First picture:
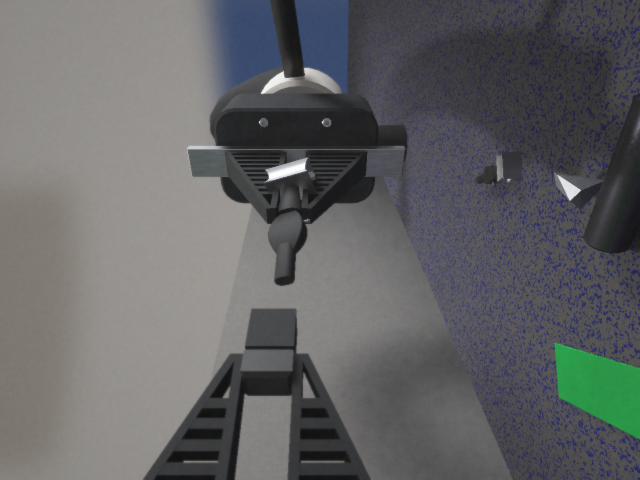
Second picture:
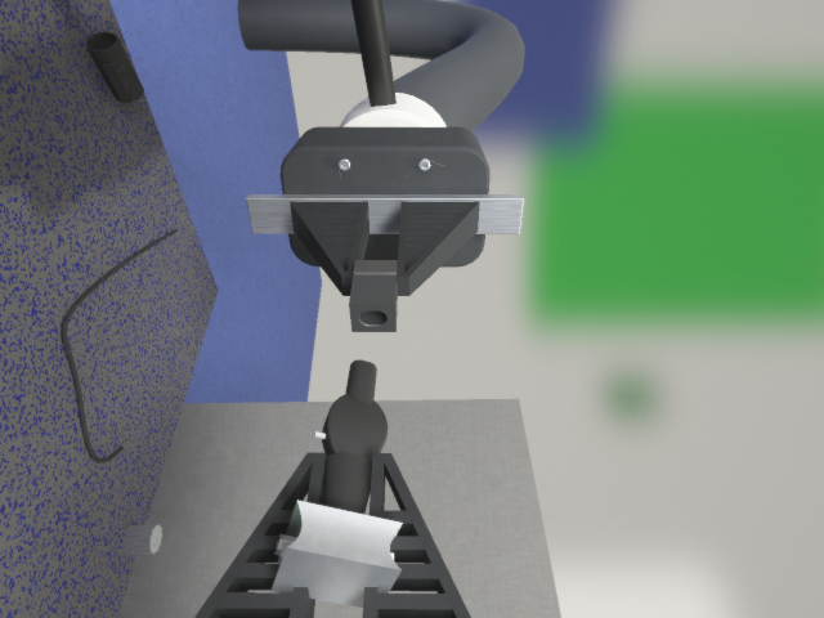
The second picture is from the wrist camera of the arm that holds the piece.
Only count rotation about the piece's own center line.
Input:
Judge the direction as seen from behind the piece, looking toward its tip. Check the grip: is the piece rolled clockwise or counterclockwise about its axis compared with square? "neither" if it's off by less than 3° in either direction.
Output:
clockwise
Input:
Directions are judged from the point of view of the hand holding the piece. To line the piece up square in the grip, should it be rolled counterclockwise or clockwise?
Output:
counterclockwise
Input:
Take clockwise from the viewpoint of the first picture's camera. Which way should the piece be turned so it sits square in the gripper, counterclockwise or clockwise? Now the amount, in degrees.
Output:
clockwise, 19°
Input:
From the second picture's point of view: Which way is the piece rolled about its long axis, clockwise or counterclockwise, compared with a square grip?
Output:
clockwise
